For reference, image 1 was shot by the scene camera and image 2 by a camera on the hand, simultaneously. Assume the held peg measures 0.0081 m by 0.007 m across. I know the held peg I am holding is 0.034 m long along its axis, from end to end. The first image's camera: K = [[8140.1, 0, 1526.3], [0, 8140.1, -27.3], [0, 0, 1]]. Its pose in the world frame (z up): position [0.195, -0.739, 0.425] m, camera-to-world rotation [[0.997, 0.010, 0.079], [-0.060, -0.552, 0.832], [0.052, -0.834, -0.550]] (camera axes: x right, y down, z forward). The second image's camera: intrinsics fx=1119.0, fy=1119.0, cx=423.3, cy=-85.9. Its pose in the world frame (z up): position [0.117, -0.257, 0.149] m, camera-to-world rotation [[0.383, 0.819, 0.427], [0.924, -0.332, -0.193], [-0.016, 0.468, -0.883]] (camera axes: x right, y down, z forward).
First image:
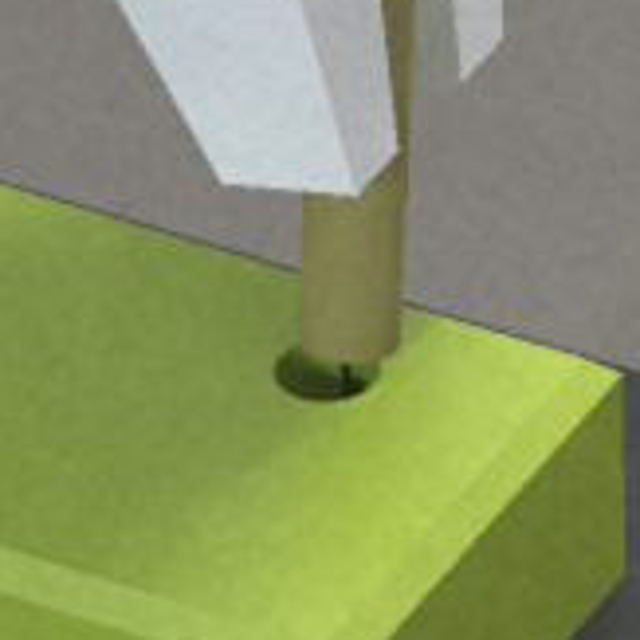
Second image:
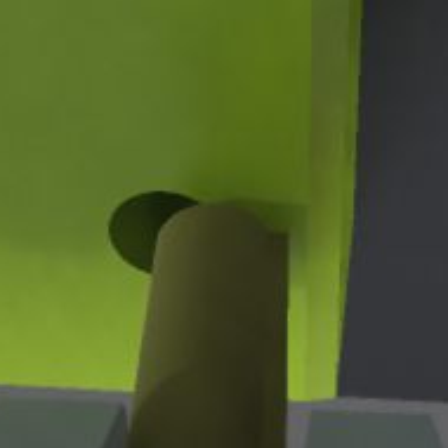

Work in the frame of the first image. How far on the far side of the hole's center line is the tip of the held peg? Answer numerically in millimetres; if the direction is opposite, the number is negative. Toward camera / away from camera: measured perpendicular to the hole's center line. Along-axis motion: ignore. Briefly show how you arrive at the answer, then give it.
The first image: tip at (349, 337), hole at (327, 370)
The second image: tip at (213, 245), hole at (166, 235)
Let g be the gap along the axis, d the offset away from the first image's camera, and s the offset to the right in the first image
s ≈ 1.6 mm
In the first image it looks 2.1 mm out along the axis: 0.81 g + 0.59 d = 2.1
In the second image it looks -0.1 mm out along the axis: 0.71 g - 0.5 d + 0.49 s = -0.1
Solving: g = 0.6 mm, d = 2.7 mm
Answer: 2.7
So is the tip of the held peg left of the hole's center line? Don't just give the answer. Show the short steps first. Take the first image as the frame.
Tip at (349, 337), hole at (327, 370)
Gap along the axis ≈ 0.7 mm
Pushed straight in, it lands at (349, 345)
Its miss has a component of 23.2 px right
Scale that way ≈ 14.96 px/mm
Offset = 23.2 / 14.96 = 1.6 mm
Answer: No
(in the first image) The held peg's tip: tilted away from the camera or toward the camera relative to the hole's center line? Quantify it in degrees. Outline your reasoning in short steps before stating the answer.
If it were straight, the held peg would be seen about 54° from end-on
It's seen about 60° from end-on
Its back end leans 60 - 54 = 6° away from the camera, so its tip points toward the camera
Answer: Toward, 6°
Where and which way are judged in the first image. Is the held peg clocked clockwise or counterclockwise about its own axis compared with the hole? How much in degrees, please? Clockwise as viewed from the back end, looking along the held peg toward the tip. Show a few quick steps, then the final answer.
Across its tip, its midline runs from (303, 324) to (395, 350)
Matched to the hole, that would run from (304, 324) to (394, 351)
So it's rolled about 1° counterclockwise
Answer: Counterclockwise, 1°
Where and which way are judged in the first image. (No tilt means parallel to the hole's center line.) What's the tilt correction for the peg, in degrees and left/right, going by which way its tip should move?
3° right
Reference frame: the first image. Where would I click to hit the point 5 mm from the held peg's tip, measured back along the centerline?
(351, 273)
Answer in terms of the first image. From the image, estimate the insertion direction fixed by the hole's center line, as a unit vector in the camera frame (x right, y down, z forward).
[-0.05, 0.83, 0.55]
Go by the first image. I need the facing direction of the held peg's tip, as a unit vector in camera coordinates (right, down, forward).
[-0.10, 0.88, 0.46]
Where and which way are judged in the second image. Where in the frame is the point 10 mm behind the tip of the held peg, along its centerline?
(201, 380)
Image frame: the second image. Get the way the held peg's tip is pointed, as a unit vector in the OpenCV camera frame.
[-0.10, -0.47, 0.87]
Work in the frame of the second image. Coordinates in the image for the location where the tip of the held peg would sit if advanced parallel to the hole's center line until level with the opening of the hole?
(215, 237)
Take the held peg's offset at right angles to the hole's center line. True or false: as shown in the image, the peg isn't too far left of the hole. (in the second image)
True
